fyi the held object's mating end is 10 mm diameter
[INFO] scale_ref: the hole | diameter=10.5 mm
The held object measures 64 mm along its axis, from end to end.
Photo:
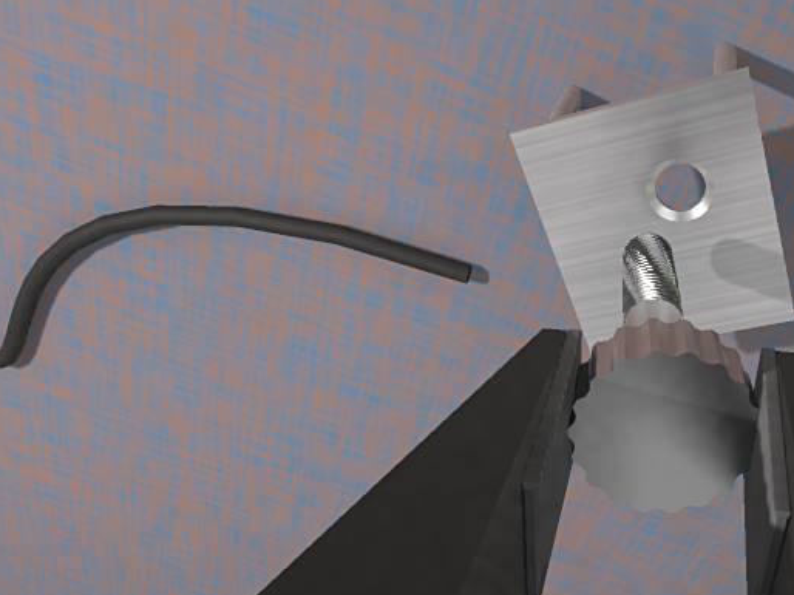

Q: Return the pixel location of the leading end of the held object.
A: (647, 255)

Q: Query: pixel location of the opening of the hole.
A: (680, 190)

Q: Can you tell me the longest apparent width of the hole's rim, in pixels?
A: 51 px

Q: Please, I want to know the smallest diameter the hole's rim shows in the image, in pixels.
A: 48 px

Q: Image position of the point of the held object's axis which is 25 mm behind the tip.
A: (652, 308)

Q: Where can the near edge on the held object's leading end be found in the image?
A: (650, 232)

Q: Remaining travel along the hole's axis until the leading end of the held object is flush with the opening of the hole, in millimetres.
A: 14.9 mm

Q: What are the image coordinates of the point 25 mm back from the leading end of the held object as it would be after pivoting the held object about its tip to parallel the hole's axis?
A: (635, 325)

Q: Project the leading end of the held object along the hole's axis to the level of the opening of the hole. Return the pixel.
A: (652, 222)

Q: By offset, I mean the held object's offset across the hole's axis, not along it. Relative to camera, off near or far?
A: Far

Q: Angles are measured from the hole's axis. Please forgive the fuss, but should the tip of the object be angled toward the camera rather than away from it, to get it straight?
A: Yes

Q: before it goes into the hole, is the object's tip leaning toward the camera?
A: no
